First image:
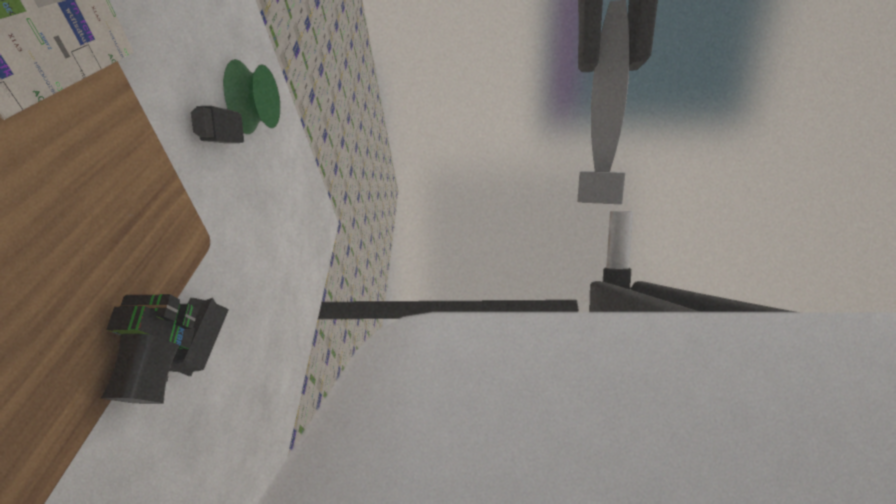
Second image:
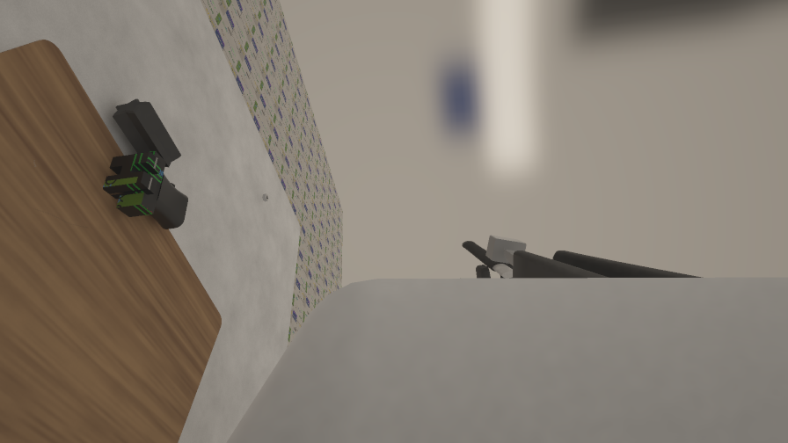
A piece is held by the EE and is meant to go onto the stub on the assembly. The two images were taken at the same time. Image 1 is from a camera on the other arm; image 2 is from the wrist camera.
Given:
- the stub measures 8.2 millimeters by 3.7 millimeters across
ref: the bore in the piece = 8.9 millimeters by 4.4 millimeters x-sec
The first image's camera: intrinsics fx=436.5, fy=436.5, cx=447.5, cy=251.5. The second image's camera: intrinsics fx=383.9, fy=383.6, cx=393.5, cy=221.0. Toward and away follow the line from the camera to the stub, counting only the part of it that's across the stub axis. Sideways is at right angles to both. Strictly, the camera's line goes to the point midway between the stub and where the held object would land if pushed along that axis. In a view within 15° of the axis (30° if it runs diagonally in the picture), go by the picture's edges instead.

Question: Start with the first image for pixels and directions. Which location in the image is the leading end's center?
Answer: [599, 202]
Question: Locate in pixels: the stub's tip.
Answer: [621, 211]
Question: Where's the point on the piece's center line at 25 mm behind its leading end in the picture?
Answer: [605, 135]
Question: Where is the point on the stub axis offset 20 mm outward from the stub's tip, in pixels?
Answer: [625, 152]
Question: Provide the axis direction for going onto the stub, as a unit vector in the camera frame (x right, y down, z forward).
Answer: [0.00, 0.98, 0.18]
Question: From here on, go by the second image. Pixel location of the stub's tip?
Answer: [509, 274]
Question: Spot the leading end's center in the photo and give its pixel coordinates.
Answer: [502, 247]
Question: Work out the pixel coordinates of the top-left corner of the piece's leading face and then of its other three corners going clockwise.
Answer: [489, 234], [518, 239], [514, 260], [485, 255]
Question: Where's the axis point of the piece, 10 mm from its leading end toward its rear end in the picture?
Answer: [508, 251]
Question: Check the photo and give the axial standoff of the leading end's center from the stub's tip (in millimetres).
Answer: 2.2 mm
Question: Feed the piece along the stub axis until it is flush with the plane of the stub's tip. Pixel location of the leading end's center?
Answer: [500, 247]
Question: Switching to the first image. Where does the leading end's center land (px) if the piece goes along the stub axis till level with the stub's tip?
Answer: [599, 207]
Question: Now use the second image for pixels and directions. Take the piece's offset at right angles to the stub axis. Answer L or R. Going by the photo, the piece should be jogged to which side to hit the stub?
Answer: R
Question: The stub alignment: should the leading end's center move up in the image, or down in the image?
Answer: down
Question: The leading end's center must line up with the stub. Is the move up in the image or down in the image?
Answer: down
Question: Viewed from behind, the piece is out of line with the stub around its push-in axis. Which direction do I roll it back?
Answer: Counterclockwise
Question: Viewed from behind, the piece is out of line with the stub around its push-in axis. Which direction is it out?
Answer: Clockwise
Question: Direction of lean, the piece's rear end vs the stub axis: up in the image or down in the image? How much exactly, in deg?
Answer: down, 2 degrees
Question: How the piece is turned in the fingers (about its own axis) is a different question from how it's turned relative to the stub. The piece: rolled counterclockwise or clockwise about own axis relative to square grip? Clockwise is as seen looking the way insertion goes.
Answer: clockwise
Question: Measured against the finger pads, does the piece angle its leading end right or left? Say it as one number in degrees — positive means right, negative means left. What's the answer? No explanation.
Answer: -1
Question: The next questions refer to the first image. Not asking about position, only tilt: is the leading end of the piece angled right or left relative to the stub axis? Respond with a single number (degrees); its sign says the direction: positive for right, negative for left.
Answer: -2
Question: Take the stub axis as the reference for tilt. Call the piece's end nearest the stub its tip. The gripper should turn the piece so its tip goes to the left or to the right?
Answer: So the tip goes to the right.
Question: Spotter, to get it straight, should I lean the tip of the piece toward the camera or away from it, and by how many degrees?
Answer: Toward the camera, 2°
